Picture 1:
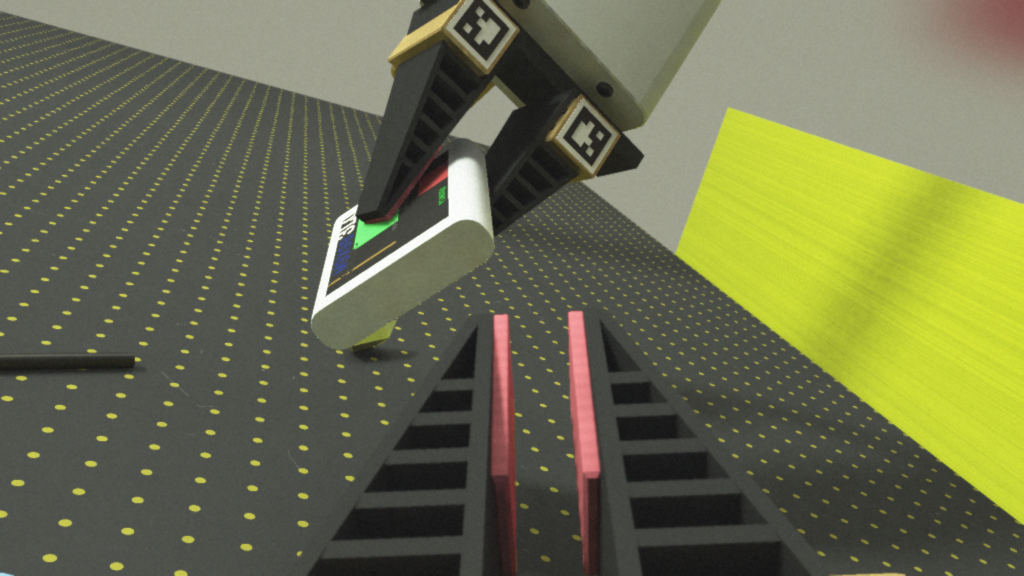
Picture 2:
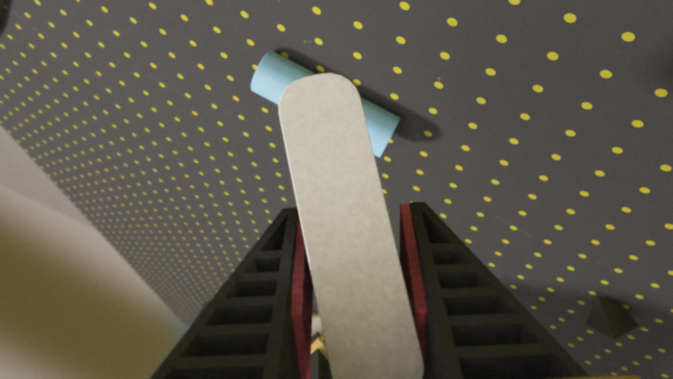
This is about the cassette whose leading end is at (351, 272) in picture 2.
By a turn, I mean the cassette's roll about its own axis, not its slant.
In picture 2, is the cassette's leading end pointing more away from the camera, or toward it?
away
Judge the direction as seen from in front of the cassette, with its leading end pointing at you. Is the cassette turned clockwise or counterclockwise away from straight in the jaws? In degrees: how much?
clockwise, 10 degrees
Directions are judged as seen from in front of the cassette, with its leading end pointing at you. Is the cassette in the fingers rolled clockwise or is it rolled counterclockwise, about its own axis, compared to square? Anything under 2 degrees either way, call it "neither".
clockwise
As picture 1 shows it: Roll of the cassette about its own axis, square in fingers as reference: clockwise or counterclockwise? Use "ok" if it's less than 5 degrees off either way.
clockwise
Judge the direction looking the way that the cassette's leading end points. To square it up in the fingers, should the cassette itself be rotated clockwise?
yes
